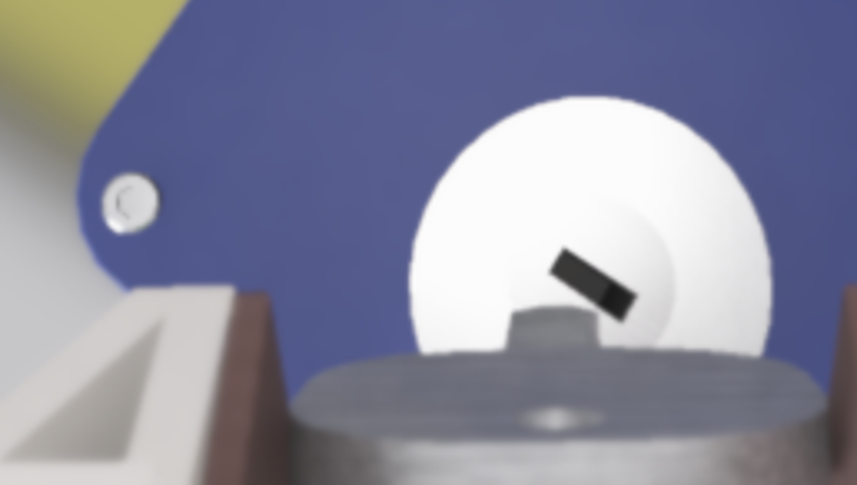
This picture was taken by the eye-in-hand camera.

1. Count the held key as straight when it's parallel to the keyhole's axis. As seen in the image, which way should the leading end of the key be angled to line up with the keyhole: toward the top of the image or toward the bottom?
bottom
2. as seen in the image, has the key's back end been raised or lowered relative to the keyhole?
it's been lowered.
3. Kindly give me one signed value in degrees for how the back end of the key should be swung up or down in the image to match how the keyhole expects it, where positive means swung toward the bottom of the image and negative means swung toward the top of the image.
-4°
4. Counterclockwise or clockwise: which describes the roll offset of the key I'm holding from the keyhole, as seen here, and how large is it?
Counterclockwise, 33°.
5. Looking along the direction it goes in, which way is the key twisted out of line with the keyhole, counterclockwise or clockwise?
It's twisted 33° counterclockwise out of line.
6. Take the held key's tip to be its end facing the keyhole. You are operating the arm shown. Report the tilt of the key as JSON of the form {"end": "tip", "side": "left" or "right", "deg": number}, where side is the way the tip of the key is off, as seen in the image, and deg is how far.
{"end": "tip", "side": "right", "deg": 4}
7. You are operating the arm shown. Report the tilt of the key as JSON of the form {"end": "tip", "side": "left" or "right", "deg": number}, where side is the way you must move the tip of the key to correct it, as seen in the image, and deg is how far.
{"end": "tip", "side": "left", "deg": 4}
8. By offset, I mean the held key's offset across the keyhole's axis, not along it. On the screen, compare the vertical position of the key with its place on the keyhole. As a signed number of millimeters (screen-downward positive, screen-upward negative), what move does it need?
-2 mm
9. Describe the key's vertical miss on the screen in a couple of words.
Too far down
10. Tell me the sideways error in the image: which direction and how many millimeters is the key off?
Left, 3 mm
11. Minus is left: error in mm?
-3 mm
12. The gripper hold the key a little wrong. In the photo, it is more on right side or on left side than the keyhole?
Left side
